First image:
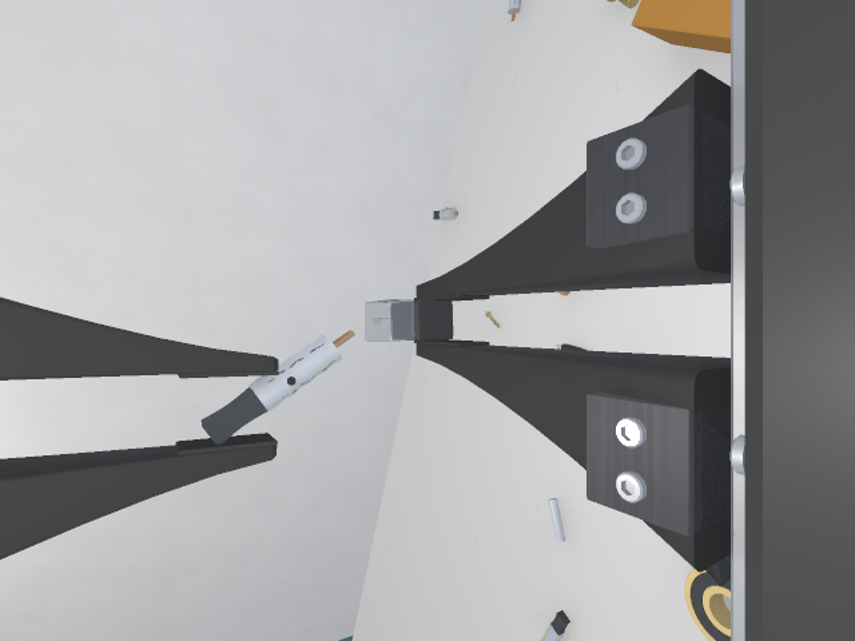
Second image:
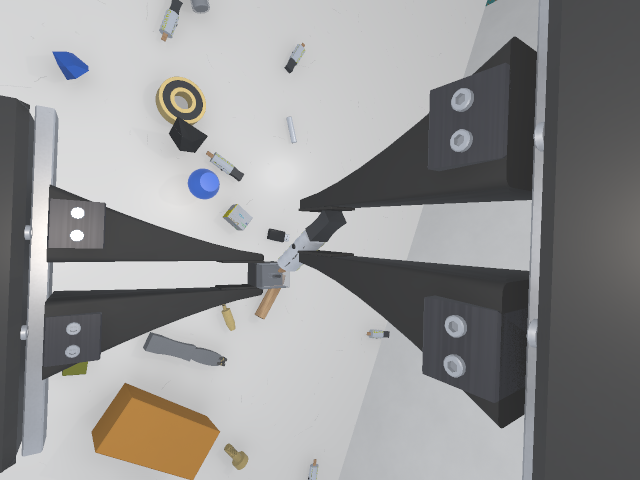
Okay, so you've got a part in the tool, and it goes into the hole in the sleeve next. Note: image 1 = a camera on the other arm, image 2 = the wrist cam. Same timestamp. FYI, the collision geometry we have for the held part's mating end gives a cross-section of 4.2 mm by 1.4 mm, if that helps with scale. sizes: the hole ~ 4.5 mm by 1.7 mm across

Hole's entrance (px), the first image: [376, 320]
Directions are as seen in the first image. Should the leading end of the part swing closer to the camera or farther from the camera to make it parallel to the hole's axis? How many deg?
Farther, 11°
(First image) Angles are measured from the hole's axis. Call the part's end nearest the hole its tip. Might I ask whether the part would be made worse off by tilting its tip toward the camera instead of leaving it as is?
Yes
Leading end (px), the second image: [281, 271]
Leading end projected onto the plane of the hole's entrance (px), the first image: [378, 332]
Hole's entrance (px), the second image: [276, 276]
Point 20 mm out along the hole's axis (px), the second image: [294, 280]
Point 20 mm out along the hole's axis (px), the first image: [310, 320]
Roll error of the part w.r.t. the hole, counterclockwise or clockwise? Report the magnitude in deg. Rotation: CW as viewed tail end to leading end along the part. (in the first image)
Unclear from this view: probably between 23° clockwise and 6° counterclockwise. I'd look again from closer, or from another side.
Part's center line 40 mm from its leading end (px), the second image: [332, 219]
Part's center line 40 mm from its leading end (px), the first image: [217, 427]
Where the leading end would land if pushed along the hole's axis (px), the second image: [274, 269]
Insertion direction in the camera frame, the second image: [-0.48, -0.01, 0.88]
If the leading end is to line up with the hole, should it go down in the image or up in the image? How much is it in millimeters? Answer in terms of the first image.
Up, 3.3 mm
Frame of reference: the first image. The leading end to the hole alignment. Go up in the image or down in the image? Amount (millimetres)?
Up, 3.3 mm
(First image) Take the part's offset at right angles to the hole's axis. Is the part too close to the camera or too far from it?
Too close
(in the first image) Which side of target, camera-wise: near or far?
Near.
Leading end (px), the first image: [351, 332]
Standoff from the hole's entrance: 8.5 mm
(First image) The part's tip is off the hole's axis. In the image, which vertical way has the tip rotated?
Up
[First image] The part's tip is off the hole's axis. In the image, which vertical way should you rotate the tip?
Down
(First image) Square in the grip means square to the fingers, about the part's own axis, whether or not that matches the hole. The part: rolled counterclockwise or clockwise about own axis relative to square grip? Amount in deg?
Unclear from this view: somewhere between 14° clockwise and 14° counterclockwise. A closer look or another angle would help.
